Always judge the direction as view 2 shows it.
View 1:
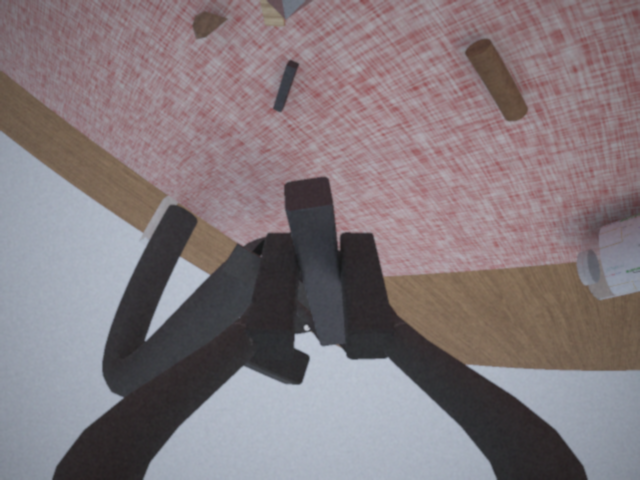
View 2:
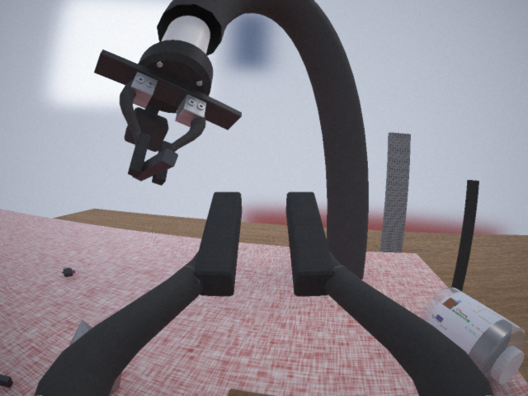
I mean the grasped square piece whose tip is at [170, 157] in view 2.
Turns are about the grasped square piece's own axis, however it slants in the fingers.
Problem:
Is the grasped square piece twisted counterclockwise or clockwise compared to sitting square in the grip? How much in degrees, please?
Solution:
clockwise, 5.7°
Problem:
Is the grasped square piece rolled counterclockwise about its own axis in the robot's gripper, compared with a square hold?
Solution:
no
